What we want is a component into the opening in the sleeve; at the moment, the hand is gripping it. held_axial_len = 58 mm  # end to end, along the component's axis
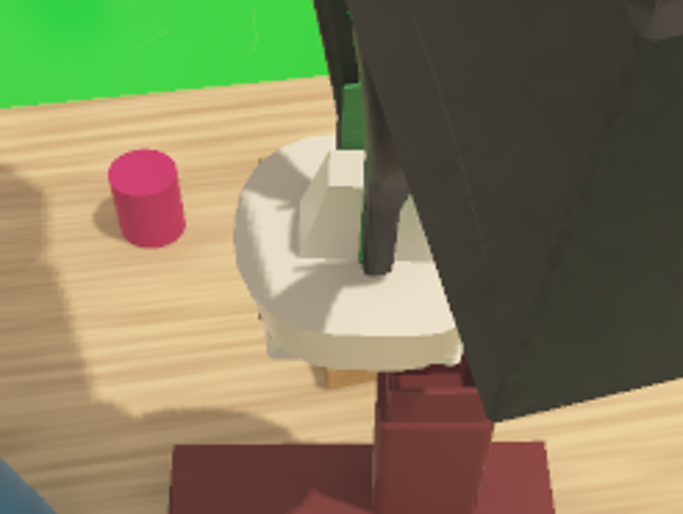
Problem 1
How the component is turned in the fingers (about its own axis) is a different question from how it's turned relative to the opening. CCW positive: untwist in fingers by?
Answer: +16°

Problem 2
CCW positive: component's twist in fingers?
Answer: -16°

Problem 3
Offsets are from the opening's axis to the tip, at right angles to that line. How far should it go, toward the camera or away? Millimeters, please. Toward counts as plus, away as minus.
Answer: -2.3 mm

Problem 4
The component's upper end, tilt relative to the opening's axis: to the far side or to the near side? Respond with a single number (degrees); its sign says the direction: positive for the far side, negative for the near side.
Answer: -12

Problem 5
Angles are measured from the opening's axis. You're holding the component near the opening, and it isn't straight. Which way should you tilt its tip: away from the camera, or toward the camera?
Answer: toward

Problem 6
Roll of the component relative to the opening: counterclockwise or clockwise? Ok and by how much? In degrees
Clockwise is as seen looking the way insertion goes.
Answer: 2° clockwise

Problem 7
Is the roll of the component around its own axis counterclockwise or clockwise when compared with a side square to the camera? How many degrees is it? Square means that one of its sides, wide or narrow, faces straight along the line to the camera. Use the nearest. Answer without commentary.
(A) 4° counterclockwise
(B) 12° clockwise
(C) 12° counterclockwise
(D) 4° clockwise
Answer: A

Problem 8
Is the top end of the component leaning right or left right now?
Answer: Right

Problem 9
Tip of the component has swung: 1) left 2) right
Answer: 1

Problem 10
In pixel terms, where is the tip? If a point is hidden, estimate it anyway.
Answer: x=362, y=346

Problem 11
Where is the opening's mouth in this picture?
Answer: x=439, y=366

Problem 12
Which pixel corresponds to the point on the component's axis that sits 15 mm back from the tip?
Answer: x=365, y=309

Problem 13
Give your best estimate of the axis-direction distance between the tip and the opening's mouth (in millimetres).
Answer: 7.4

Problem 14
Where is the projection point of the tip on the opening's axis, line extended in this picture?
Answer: x=443, y=344

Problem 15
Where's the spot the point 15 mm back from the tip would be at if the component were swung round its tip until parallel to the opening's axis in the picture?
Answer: x=363, y=296

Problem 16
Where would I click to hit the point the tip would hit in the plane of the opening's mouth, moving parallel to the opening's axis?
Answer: x=361, y=368
